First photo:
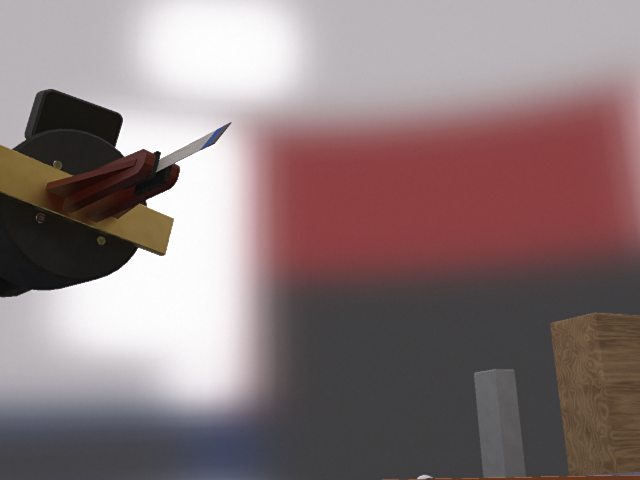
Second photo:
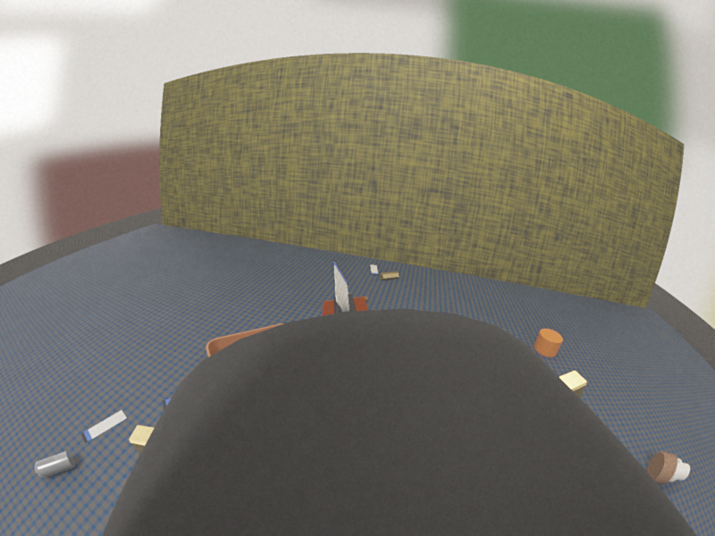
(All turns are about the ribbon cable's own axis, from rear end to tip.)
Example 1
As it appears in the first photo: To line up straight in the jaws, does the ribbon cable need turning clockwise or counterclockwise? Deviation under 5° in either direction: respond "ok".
counterclockwise
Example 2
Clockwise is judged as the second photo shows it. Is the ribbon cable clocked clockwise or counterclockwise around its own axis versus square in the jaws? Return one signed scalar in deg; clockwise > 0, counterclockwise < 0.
-24
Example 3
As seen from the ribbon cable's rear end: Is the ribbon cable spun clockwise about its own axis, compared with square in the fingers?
no
